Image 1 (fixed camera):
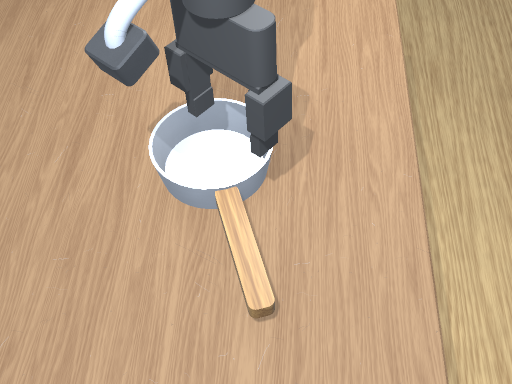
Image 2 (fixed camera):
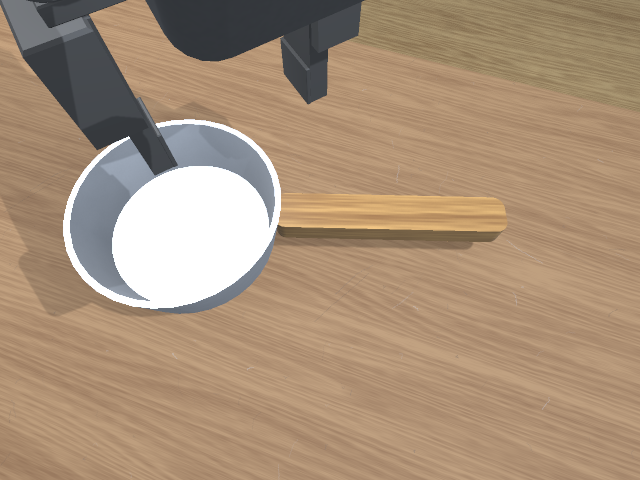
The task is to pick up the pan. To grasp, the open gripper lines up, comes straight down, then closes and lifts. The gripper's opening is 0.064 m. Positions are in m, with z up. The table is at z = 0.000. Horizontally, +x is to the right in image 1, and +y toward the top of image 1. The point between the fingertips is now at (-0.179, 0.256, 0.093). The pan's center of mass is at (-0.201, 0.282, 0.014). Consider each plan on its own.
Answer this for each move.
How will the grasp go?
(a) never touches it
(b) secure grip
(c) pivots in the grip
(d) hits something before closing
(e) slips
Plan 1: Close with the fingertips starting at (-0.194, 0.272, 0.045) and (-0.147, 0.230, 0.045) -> a
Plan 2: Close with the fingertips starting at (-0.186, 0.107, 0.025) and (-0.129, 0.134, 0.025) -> c
